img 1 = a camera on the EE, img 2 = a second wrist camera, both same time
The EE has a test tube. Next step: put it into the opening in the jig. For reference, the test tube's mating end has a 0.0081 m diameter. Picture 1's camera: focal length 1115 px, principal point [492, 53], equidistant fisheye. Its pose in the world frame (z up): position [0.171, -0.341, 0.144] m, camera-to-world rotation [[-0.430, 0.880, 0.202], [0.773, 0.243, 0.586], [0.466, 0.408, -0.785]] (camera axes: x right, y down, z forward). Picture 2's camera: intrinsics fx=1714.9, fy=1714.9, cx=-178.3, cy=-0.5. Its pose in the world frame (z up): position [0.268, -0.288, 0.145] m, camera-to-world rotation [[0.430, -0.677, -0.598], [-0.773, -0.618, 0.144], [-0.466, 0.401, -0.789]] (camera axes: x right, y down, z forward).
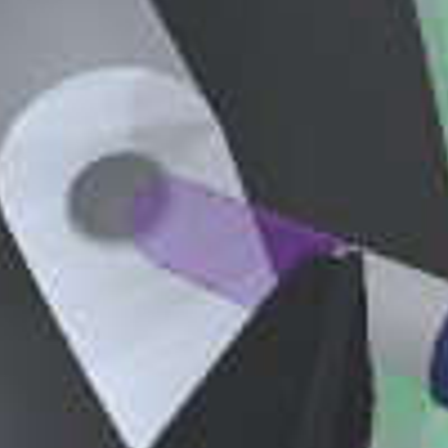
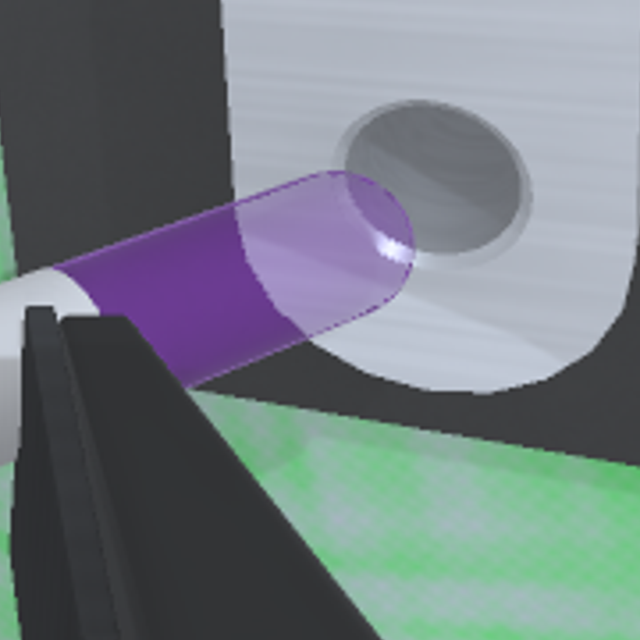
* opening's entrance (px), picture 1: [121, 202]
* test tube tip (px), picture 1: [141, 208]
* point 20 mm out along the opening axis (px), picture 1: [172, 332]
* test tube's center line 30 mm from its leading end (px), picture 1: [419, 327]
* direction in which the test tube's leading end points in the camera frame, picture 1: [-0.87, -0.23, 0.44]
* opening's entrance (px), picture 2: [428, 186]
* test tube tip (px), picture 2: [389, 224]
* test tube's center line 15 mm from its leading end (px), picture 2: [180, 304]
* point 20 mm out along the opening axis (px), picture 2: [350, 391]
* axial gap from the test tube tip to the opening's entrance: 3 mm
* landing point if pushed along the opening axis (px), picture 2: [401, 195]
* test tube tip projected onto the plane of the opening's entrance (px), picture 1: [133, 189]
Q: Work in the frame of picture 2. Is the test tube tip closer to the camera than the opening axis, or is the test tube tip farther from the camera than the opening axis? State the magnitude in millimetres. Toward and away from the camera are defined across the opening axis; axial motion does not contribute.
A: farther, 1 mm
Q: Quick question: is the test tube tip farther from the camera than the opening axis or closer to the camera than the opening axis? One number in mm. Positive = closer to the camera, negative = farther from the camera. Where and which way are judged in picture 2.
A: -1
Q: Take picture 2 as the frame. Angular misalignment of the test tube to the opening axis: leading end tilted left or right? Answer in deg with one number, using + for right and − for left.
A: 32
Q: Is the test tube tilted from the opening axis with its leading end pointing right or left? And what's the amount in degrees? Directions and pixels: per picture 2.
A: right, 32 deg
